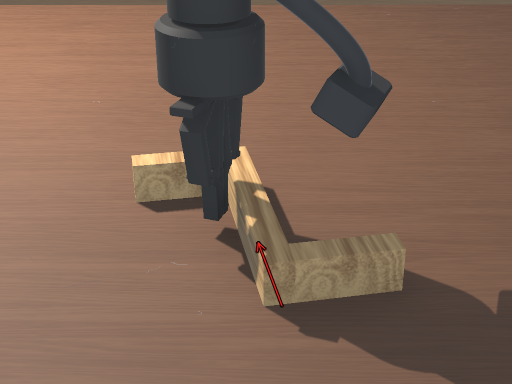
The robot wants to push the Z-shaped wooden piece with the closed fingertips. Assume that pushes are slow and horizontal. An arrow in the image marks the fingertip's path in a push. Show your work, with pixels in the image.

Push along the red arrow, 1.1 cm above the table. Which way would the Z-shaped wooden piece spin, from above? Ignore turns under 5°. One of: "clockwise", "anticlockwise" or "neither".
Center of mass: (253, 216)
Path: (281, 305) to (258, 242)
Looking along the push, its line passes 0.2 cm left of the center of mass.
That leaves almost no lever to turn it.
Answer: neither
